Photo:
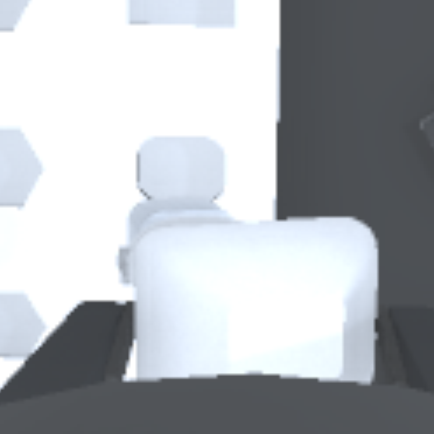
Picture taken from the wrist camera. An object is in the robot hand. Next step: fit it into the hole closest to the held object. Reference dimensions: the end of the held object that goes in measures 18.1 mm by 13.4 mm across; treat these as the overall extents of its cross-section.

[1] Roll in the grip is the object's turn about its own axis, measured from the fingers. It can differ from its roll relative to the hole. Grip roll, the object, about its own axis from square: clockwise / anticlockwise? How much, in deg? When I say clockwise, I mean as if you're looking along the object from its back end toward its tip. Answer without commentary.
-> 1° anticlockwise
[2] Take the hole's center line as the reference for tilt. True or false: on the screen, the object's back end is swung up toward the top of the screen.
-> True
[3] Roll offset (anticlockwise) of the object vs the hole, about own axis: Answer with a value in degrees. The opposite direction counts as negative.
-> 0
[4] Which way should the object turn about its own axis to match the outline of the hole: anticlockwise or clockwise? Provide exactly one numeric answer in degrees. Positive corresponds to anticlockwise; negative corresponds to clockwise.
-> 0
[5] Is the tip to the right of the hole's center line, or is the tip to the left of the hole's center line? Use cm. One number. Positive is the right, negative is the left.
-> 0.18
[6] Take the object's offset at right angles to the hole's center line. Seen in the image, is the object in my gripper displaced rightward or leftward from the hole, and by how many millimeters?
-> Rightward, 1.8 mm
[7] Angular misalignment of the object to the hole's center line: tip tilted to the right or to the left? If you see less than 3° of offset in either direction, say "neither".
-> Left
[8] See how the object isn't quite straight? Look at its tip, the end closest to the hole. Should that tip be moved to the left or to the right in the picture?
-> Right
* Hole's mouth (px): (181, 169)
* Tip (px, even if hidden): (173, 231)
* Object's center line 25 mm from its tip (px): (205, 263)
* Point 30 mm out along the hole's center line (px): (171, 205)
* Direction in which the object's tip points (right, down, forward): [-0.33, -0.22, 0.92]
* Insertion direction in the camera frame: [-0.03, -0.30, 0.95]
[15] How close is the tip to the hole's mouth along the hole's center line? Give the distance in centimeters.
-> Hard to tell when looking along the axis: about 4.40 to 7.20 cm. A look from the side would help.
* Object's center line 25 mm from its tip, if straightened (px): (162, 274)
